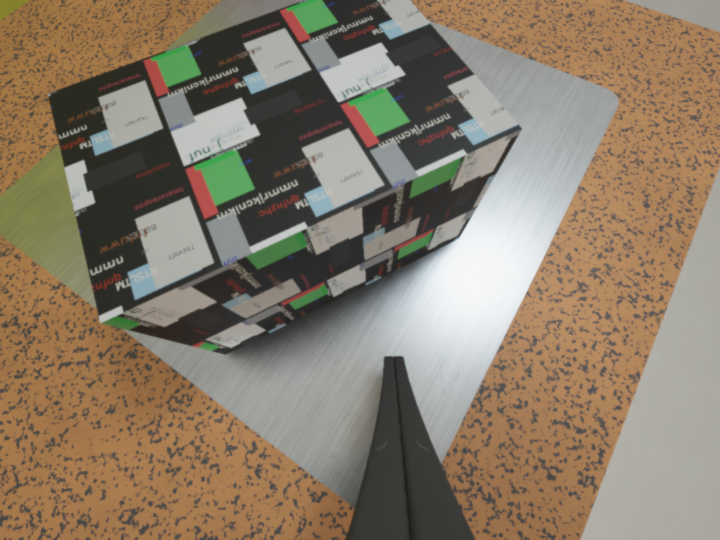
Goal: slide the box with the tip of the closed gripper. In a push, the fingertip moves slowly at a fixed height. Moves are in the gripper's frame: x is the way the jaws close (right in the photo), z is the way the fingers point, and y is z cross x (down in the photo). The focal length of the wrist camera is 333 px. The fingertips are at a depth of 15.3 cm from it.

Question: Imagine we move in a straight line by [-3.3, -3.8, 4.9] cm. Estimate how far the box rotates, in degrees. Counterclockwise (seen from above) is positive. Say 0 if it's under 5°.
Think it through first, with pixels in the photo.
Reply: The push goes from [393, 363] to [325, 240].
In the photo, it goes mostly up.
The center of mass is at [297, 181]. Projected to the push's height, it's at [307, 211].
The push's line passes through the center of mass.
Pushing up, through the center of mass, slides it with almost no turn.
Answer: 0
